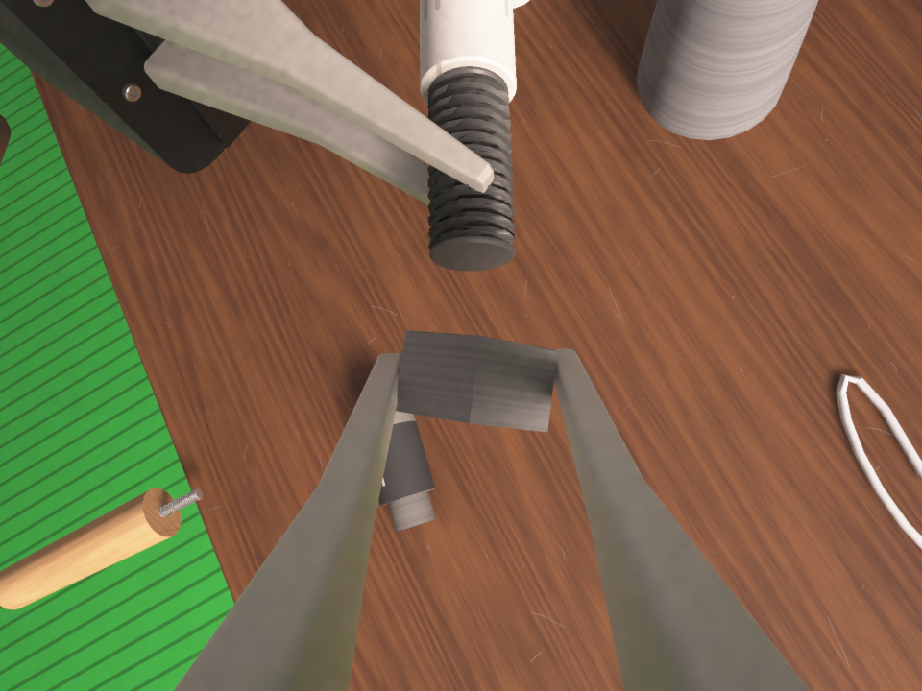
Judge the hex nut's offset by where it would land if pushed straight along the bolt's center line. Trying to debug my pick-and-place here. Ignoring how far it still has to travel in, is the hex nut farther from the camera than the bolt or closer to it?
Farther
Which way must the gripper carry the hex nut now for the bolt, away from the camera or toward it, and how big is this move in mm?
Toward the camera, 4.4 mm.
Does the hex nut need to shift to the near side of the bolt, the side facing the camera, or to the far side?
near
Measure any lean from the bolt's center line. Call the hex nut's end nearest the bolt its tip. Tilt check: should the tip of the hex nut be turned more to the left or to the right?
left
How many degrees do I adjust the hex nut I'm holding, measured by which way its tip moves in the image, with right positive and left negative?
-9.2°
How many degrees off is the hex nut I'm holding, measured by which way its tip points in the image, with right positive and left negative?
9.2°
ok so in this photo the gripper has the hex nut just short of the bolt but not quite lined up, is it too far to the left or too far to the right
too far to the right
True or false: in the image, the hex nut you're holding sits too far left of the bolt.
False
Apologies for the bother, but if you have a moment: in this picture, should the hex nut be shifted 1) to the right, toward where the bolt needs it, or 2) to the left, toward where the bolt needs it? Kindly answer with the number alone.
2
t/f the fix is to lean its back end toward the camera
true
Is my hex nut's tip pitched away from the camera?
No.
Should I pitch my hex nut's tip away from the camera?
Yes.
